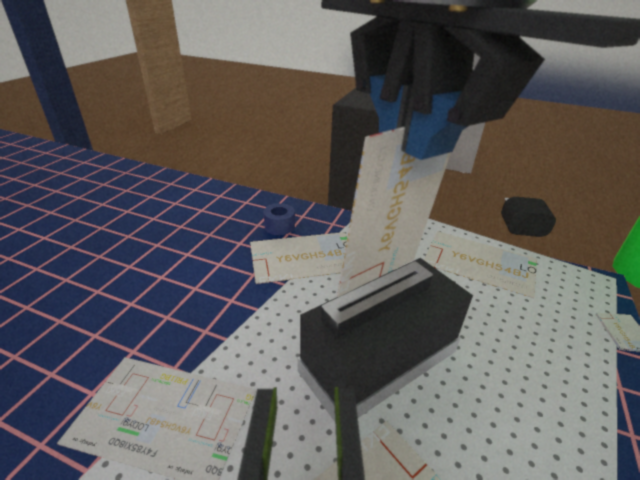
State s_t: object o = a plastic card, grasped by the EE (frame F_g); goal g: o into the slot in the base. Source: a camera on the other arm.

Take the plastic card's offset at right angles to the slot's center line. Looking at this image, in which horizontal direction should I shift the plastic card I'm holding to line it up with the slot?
To the right.
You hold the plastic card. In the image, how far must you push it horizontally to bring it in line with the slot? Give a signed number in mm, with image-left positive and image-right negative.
-2 mm
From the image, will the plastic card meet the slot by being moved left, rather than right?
No
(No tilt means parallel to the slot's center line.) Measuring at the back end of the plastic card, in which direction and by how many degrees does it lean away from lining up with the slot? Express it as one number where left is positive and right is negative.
-4°
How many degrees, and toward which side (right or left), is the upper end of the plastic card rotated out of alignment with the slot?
4° to the right
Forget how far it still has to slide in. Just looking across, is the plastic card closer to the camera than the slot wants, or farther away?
farther away
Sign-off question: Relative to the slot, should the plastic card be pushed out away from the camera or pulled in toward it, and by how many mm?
In toward the camera, 2 mm
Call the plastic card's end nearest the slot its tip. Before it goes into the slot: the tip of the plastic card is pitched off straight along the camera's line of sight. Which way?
Away from the lens
